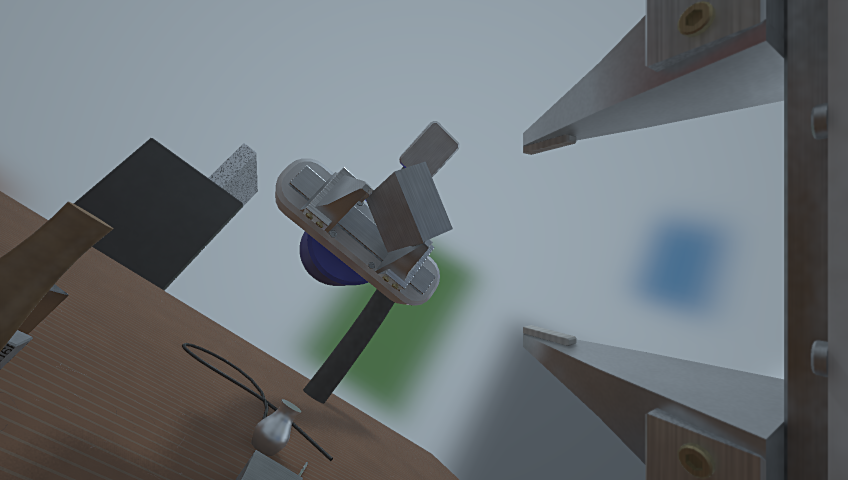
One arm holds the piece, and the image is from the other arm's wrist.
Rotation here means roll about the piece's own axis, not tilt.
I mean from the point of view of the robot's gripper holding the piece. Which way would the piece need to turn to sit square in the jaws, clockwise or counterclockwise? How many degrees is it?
clockwise, 28.3°

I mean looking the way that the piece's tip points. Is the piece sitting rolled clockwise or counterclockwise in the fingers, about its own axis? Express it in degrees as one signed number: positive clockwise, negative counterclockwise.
-28.3
